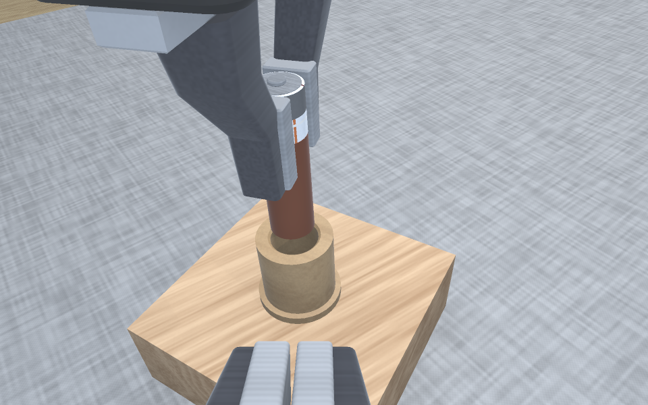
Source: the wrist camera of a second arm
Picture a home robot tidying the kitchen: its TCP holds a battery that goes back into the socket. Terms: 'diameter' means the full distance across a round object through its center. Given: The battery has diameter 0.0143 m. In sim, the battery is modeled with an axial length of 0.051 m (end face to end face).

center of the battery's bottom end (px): (292, 224)
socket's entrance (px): (294, 235)
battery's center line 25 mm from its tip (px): (285, 162)
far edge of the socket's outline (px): (292, 219)
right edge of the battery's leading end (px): (314, 222)
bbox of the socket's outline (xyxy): [270, 219, 318, 252]
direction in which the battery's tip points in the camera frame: [0.04, 0.76, 0.65]
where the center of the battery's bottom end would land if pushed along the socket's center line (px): (293, 234)
